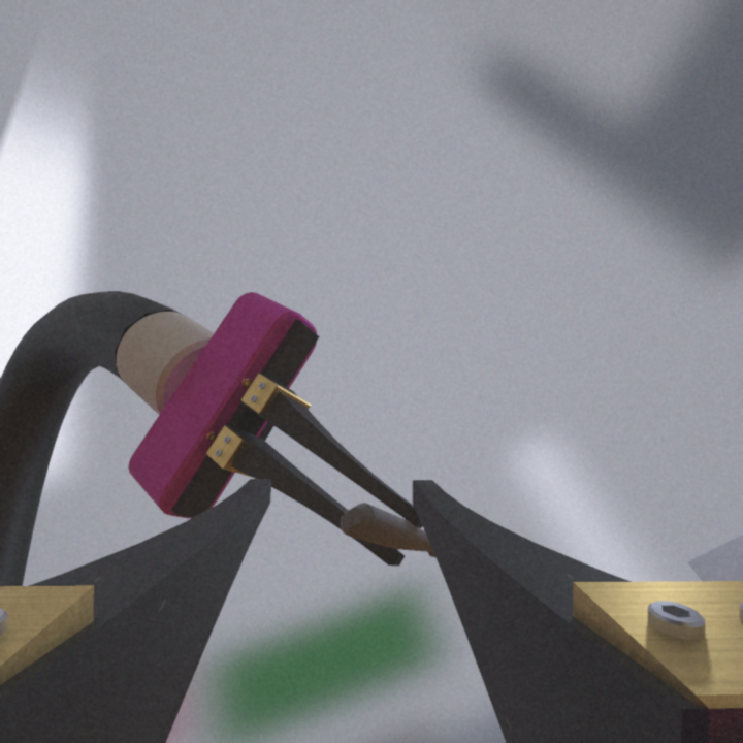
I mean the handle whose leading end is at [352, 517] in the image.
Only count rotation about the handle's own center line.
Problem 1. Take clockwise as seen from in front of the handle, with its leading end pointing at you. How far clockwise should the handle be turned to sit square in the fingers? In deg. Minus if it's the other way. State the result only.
-30
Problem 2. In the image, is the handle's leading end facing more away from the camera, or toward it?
toward
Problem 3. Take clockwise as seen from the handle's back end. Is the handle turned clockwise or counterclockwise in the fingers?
counterclockwise
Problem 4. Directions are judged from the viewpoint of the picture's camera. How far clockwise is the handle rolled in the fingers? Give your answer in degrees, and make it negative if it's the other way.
+30
